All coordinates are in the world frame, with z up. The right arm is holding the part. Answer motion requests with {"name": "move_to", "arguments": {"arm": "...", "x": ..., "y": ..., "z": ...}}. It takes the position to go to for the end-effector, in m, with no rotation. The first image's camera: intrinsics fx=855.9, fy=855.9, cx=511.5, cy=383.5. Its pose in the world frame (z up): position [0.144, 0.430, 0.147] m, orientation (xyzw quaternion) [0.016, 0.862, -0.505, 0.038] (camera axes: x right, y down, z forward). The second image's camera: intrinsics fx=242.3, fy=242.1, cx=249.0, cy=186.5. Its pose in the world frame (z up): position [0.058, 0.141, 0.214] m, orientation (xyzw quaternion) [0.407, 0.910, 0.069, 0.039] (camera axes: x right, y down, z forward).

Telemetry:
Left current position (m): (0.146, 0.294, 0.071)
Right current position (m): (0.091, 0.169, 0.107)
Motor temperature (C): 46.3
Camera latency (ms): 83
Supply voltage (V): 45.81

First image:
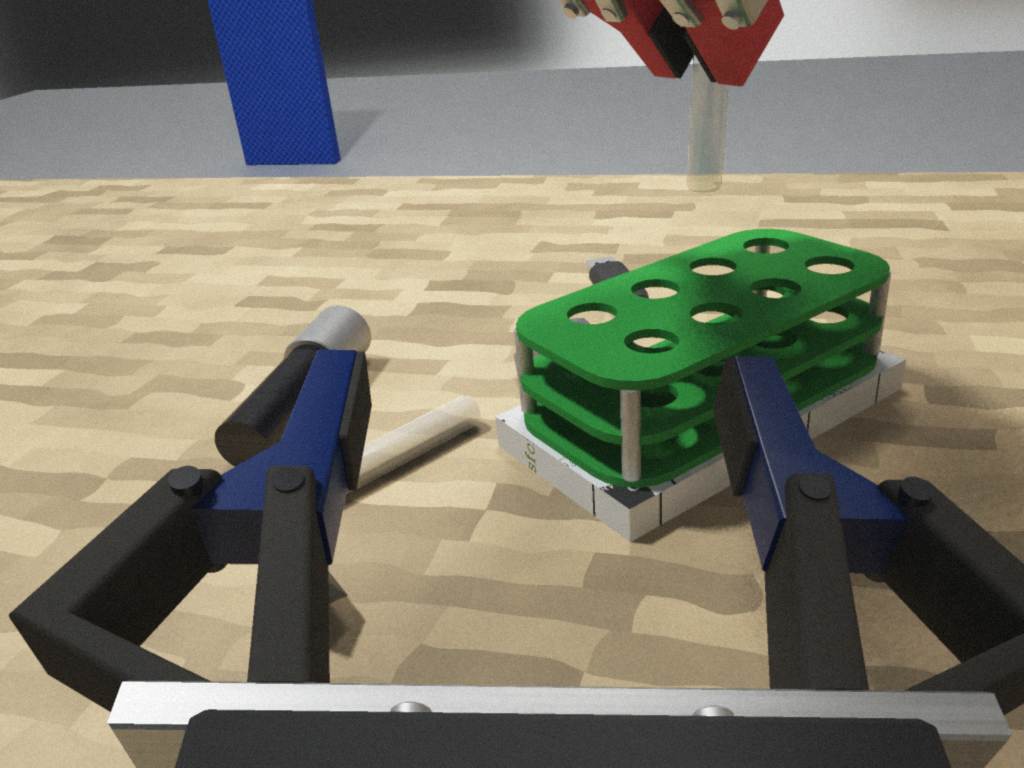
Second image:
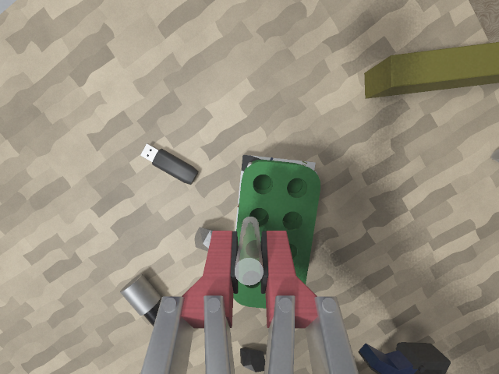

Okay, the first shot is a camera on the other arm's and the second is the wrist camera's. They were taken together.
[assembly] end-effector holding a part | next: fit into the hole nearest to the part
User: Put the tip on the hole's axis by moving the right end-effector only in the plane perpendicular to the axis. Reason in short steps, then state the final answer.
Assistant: Now at (0.091, 0.169, 0.107)
Move by (-0.002, 0.006, 0.000)
x: 0.091 - 0.002 = 0.089
y: 0.169 + 0.006 = 0.175
z: 0.107 + 0.000 = 0.107
Answer: {"name": "move_to", "arguments": {"arm": "right", "x": 0.089, "y": 0.175, "z": 0.107}}

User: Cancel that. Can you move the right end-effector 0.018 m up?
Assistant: {"name": "move_to", "arguments": {"arm": "right", "x": 0.091, "y": 0.169, "z": 0.125}}
